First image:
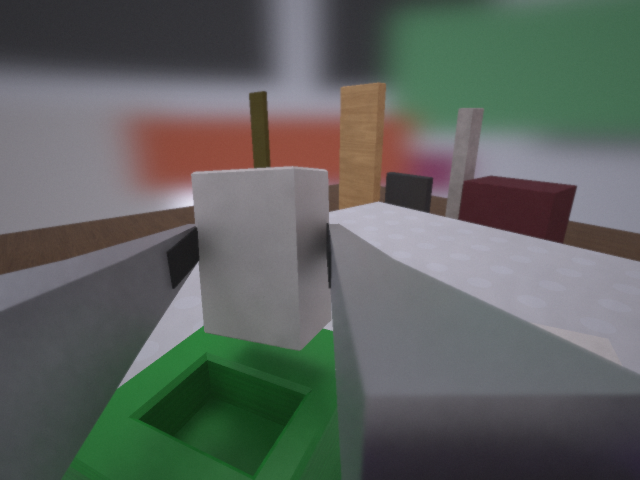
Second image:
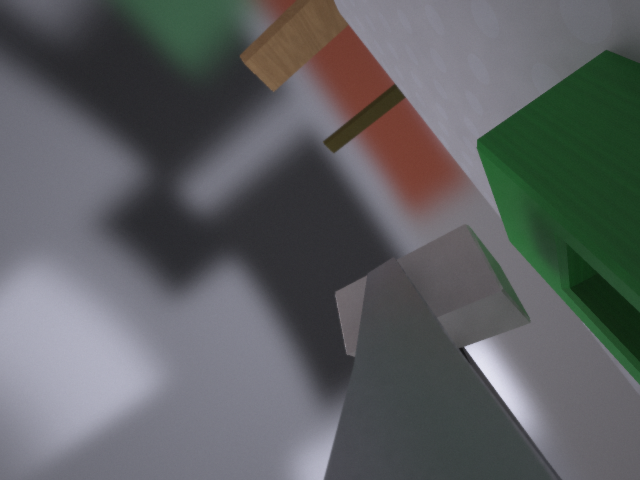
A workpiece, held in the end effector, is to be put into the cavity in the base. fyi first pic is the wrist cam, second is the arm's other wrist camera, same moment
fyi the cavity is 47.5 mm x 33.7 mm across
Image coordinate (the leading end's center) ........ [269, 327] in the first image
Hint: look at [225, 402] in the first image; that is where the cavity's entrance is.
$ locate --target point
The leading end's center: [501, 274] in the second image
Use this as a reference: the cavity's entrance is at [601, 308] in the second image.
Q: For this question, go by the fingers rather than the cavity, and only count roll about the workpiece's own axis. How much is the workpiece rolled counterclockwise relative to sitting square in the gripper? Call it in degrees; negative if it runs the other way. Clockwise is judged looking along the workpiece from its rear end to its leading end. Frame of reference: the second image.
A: -24

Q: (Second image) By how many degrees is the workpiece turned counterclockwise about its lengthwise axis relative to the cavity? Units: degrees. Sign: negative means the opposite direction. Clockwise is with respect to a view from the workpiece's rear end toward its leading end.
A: 1
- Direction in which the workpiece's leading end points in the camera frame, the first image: [0.03, 0.99, 0.15]

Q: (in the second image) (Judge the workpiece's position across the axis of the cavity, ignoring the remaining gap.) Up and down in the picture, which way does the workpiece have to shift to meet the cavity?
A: Down

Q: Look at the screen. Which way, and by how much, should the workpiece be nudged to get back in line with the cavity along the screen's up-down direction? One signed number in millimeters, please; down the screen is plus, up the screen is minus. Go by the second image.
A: +24 mm
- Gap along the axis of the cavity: 18 mm
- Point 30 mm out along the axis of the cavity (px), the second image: [513, 351]
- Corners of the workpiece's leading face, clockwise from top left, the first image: [207, 333], [247, 310], [328, 322], [299, 351]
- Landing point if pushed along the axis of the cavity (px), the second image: [547, 248]
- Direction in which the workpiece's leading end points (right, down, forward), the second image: [0.76, -0.48, -0.44]

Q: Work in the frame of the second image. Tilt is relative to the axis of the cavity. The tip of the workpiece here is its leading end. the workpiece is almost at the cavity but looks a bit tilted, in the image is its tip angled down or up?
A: its tip is angled down.
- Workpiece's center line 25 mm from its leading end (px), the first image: [266, 265]

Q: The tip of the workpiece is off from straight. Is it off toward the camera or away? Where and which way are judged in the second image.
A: toward

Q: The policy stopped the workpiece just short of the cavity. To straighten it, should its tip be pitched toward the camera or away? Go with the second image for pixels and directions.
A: Its tip should be pitched away from the camera.

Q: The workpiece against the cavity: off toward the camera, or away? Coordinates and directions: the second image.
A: away
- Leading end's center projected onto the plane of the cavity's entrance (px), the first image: [272, 364]
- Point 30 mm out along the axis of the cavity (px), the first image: [216, 330]
